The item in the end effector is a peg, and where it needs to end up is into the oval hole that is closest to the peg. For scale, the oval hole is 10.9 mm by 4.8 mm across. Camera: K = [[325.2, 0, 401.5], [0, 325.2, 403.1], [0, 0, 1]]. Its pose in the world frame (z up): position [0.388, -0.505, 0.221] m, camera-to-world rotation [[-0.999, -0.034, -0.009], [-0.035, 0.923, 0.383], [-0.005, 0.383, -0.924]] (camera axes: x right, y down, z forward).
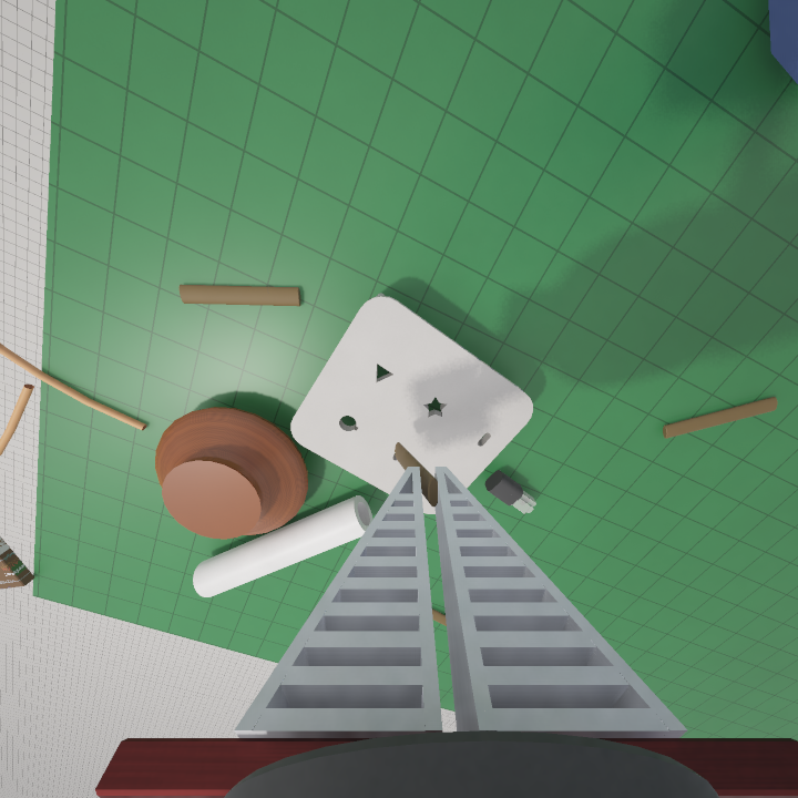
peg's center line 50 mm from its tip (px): (421, 478)
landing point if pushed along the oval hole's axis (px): (398, 435)

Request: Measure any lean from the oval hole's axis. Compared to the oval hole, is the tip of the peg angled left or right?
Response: Left.

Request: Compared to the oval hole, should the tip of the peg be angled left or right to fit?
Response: Right.
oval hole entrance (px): (399, 453)

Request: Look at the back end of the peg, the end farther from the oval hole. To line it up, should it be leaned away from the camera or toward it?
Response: Away

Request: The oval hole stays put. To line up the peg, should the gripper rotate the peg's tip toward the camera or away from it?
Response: Rotate the tip 19° toward the camera.

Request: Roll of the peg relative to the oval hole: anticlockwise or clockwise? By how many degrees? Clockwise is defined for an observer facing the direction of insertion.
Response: anticlockwise, 34°

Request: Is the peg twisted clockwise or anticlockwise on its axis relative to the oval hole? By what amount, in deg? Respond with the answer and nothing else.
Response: anticlockwise, 34°
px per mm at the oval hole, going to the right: 1.7

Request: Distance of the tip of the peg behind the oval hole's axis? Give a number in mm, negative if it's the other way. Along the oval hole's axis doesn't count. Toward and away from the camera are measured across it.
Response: -12.2

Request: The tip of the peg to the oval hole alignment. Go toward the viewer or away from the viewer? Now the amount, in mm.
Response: away, 12.2 mm
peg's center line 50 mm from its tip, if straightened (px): (396, 517)
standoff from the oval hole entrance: 17.4 mm

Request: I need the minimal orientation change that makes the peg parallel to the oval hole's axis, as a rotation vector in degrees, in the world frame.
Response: [-19, 11, 0]

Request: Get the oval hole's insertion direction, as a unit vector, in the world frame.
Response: [0.00, 0.00, -1.00]
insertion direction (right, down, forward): [0.01, -0.38, 0.92]
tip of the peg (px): (398, 451)

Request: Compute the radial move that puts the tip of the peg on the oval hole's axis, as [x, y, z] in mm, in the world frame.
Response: [-0.5, 12.2, 0.0]
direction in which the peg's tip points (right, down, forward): [-0.19, -0.07, 0.98]
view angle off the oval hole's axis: 31°
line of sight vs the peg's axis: 16°
